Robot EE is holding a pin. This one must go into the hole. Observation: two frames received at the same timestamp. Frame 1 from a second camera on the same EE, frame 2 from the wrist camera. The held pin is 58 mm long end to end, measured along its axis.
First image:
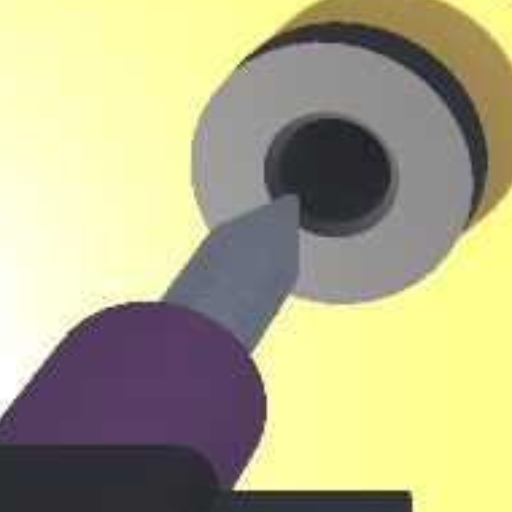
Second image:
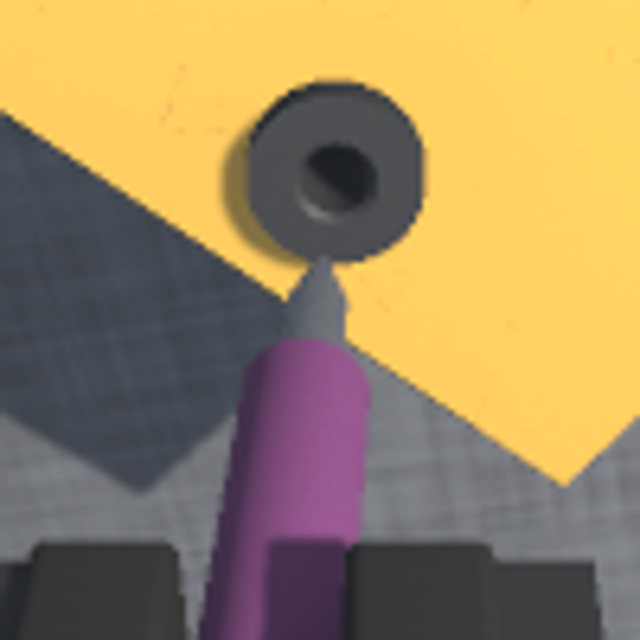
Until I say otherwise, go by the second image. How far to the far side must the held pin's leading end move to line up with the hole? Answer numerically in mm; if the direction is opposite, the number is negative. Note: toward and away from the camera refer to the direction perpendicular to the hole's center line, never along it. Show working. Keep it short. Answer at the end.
The second image: tip at x=323, y=259, hole at x=335, y=183
The first image: tip at x=292, y=200, hole at x=331, y=175
Let g be the gap along the axis, d the offset away from the second image's camera, and s the offset to the right in the second image
s ≈ -0.7 mm
In the second image it looks 5.5 mm out along the axis: 0.44 g + 0.9 d = 5.5
In the first image it looks 1.9 mm out along the axis: 0.48 g - 0.72 d + 0.5 s = 1.9
Solving: g = 8.0 mm, d = 2.2 mm
So: -2.2

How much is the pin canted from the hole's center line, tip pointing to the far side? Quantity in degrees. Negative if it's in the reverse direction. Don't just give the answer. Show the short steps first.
If it were straight, the pin would be seen about 29° from end-on
It's seen about 28° from end-on
Its tail end leans 29 - 28 = 1° to the near side, so its tip points to the far side
So: 1

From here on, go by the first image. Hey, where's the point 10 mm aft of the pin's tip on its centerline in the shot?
x=224, y=300

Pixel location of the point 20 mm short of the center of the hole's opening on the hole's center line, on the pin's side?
x=182, y=369

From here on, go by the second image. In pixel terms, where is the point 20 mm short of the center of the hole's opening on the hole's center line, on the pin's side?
x=329, y=318

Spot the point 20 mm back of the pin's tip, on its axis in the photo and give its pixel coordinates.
x=304, y=406

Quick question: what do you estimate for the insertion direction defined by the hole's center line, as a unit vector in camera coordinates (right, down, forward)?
[0.00, -0.68, 0.73]

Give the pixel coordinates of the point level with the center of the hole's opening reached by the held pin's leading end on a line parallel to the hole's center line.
x=325, y=209

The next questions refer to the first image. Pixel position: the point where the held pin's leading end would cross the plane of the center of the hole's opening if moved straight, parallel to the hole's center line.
x=344, y=133

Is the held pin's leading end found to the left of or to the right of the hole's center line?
right
